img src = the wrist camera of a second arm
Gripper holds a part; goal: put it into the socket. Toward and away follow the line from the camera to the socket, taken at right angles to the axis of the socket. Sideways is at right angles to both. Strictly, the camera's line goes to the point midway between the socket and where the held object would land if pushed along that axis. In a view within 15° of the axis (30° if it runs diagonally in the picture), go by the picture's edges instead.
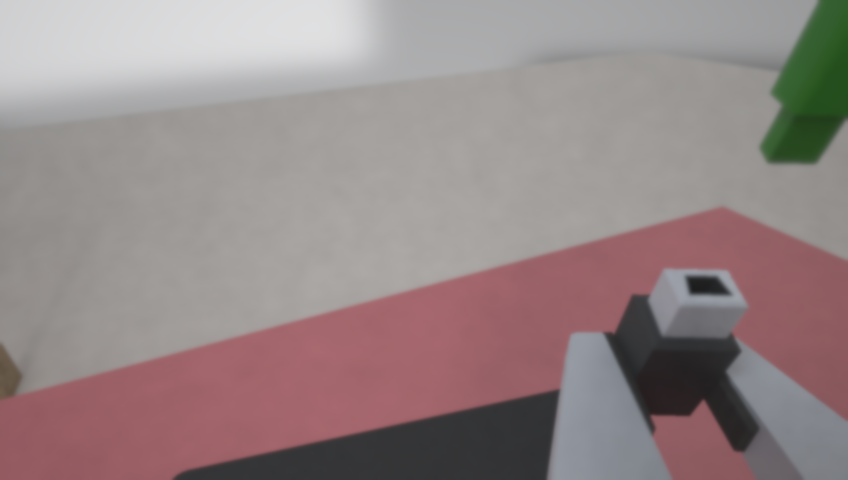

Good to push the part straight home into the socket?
Yes. It's lined up and straight, so guide it straight in.

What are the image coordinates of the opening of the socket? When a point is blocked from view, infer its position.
(706, 285)

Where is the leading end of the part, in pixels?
(783, 156)

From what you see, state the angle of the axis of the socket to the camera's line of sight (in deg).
50°

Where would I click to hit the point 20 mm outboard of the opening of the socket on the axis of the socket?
(797, 134)

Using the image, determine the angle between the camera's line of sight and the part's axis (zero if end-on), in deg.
64°

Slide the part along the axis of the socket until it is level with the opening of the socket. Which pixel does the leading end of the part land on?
(705, 285)
